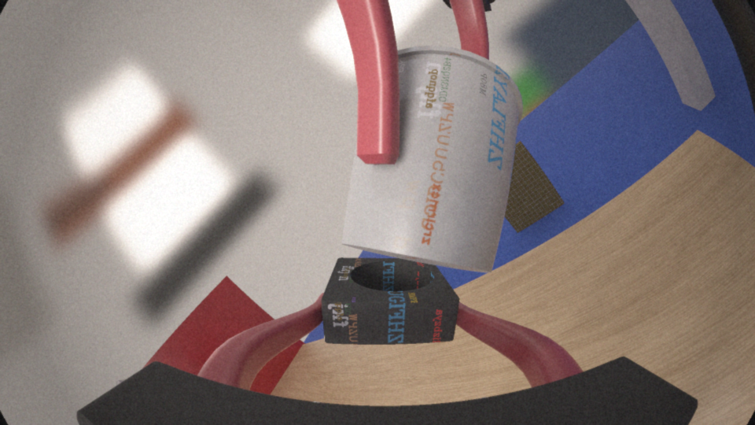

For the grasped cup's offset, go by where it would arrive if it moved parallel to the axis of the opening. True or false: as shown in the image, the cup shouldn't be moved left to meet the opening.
False
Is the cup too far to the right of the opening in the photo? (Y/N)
Y
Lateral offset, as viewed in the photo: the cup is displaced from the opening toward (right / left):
Right
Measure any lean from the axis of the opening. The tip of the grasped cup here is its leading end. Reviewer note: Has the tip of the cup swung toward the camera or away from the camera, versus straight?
The tip has swung 19° toward the camera.
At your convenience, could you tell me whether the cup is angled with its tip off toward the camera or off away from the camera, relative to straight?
Toward
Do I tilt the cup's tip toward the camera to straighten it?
No.
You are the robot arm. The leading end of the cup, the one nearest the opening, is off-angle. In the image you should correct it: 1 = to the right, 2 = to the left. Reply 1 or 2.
1
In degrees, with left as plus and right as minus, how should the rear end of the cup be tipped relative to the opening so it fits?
+10°
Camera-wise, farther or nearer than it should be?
Nearer
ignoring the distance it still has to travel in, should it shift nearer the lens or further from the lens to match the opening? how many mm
further from the lens, 67.4 mm
